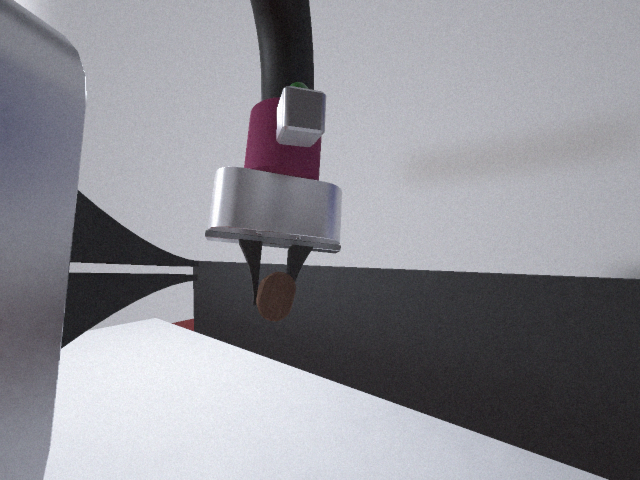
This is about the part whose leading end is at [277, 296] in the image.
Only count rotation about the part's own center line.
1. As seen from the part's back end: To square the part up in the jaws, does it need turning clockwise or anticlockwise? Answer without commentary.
Clockwise
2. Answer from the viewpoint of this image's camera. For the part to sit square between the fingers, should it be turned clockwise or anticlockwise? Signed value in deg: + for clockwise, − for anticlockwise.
-10
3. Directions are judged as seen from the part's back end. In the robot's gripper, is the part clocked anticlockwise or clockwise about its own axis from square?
Anticlockwise
